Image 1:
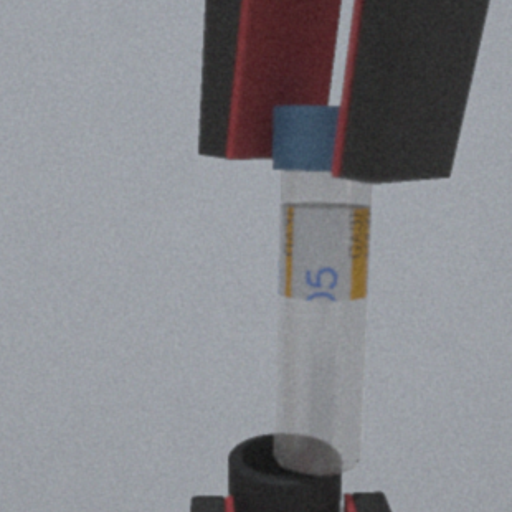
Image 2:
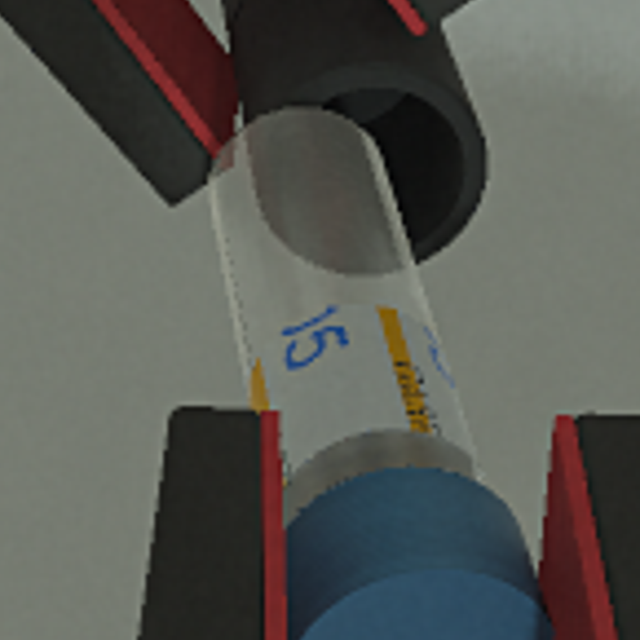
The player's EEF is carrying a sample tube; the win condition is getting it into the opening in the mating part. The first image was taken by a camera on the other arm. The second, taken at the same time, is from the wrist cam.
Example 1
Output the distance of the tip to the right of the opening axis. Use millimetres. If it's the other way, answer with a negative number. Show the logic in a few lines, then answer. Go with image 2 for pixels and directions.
Tip at (294, 176), opening at (372, 173)
Gap along the axis ≈ 0.8 mm
Pushed straight in, it lands at (293, 171)
Its miss has a component of 75.5 px to the left
Scale that way ≈ 14.55 px/mm
Offset = 75.5 / 14.55 = 5.2 mm
=> -5.2
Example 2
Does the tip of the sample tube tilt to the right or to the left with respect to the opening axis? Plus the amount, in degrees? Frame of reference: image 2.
left, 1 degree
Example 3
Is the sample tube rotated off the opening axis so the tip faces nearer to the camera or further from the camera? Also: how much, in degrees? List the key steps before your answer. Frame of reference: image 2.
Tip at (294, 176)
30 mm back along its center line: (365, 454)
If it were straight, that would be at (344, 405)
The difference has a component of 54.1 px further from the camera
At about 14.98 px/mm, that's 54.1 / 14.98 = 3.6 mm
Its rear end leans asin(3.6 / 30) = 7° that way, so its tip points nearer to the camera
=> nearer, 7 degrees
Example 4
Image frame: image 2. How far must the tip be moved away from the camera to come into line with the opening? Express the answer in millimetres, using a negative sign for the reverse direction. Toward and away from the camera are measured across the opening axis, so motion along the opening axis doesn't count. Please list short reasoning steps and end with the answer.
Image 2: tip at (294, 176), opening at (372, 173)
Image 1: tip at (317, 461), opening at (284, 455)
Let g be the gap along the axis, d the offset away from image 2's camera, and s the offset to the right in image 2
s ≈ -5.2 mm
In image 2 it looks -1.2 mm out along the axis: 0.45 g + 0.89 d + 0.03 s = -1.2
In image 1 it looks -0.6 mm out along the axis: 0.9 g + 0.42 d + 0.13 s = -0.6
Solving: g = 0.8 mm, d = -1.6 mm
=> 1.6
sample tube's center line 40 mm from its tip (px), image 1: (326, 171)
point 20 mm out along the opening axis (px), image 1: (285, 322)
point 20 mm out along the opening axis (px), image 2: (412, 315)
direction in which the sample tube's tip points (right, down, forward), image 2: [-0.13, -0.45, 0.89]
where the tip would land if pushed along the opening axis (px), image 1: (317, 466)
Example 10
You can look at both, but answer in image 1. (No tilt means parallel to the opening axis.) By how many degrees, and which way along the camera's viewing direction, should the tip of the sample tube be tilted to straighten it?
7° away from the camera
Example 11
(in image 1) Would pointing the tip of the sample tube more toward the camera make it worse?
Yes
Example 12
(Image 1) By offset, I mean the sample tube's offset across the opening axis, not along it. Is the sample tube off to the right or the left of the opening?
It's off to the right.
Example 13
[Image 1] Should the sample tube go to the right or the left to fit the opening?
It should go to the left.
